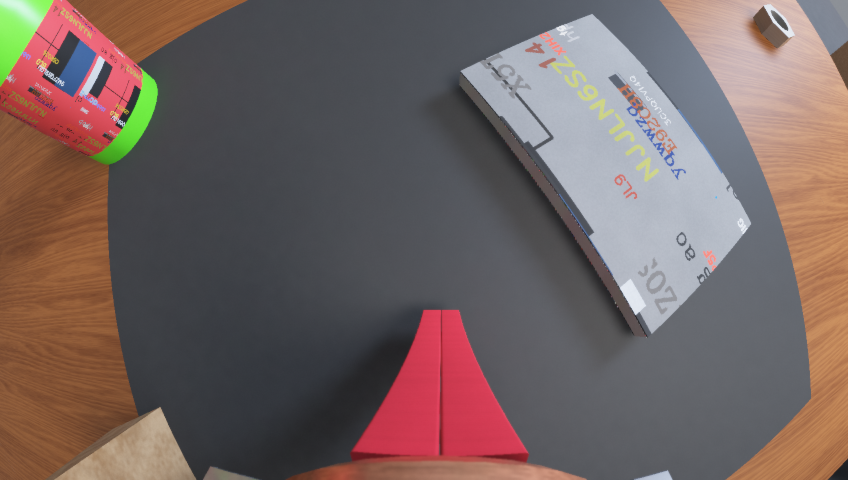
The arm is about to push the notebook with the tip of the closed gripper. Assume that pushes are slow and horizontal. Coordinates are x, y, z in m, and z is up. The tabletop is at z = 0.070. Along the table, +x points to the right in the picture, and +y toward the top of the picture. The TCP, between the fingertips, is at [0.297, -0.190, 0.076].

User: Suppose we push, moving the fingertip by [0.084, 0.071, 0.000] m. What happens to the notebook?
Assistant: It slides along with almost no turn.

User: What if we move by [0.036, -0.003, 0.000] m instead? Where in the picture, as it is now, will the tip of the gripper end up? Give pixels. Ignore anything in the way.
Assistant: [541, 325]

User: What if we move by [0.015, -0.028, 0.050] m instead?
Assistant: [509, 450]
